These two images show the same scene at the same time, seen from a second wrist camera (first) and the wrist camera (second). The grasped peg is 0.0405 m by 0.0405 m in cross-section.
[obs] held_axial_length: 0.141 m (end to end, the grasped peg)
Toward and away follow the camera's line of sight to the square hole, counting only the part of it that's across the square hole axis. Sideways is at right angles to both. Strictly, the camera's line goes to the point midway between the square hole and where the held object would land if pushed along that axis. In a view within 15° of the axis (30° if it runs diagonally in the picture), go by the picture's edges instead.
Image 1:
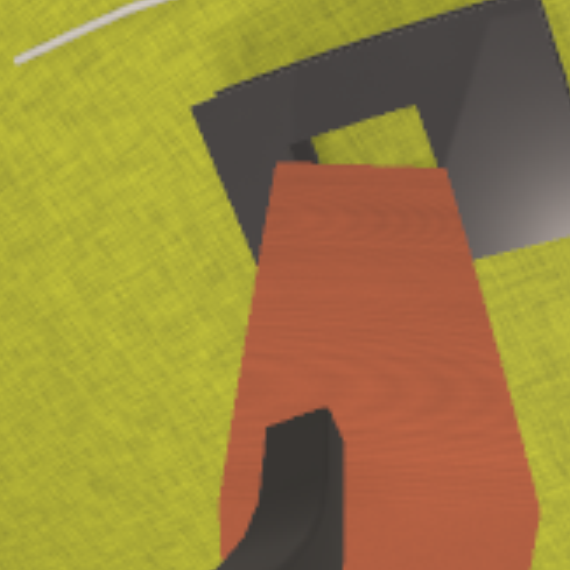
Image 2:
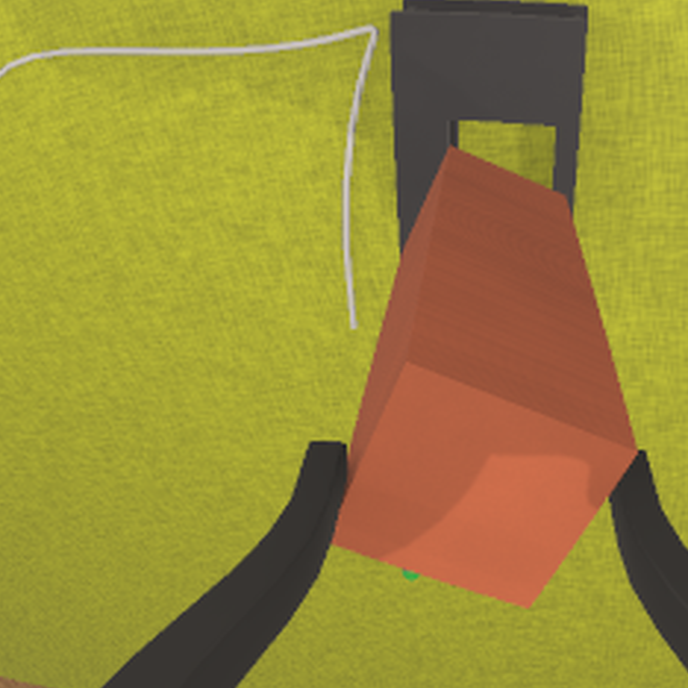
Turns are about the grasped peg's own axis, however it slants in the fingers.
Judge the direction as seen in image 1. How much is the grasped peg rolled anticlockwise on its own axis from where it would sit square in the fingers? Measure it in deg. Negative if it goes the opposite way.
-22.9

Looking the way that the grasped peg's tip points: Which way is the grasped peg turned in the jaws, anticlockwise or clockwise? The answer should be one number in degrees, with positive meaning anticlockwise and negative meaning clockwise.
-22.9

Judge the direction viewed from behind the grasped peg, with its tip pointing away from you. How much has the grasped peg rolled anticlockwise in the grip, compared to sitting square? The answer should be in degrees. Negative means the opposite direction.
-22.9

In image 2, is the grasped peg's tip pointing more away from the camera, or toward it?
Away

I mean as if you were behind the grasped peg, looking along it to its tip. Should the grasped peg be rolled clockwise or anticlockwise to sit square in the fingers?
Anticlockwise
